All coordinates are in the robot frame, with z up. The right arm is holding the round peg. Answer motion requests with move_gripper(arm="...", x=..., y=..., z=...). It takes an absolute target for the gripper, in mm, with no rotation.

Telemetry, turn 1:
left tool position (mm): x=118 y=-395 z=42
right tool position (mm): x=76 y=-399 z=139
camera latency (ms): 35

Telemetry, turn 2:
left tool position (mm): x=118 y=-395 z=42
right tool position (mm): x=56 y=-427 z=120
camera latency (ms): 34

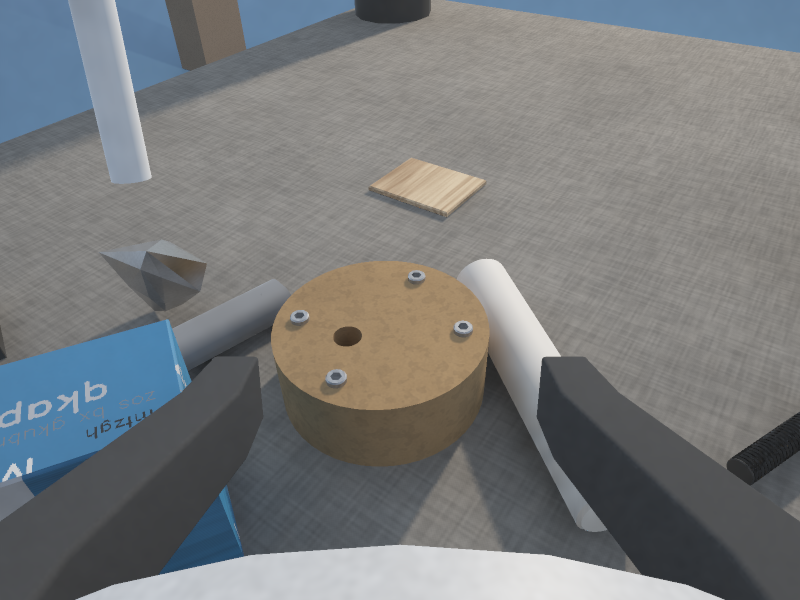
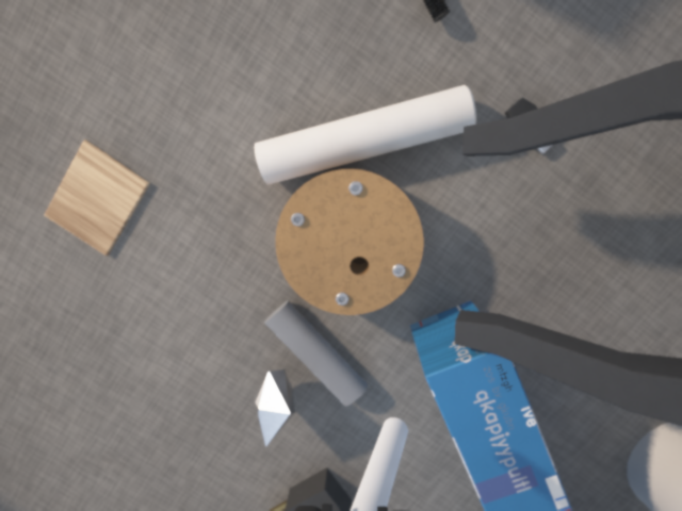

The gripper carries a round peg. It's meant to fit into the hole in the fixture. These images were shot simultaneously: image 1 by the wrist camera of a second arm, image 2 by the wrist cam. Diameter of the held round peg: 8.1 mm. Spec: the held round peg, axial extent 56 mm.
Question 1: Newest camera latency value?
34 ms
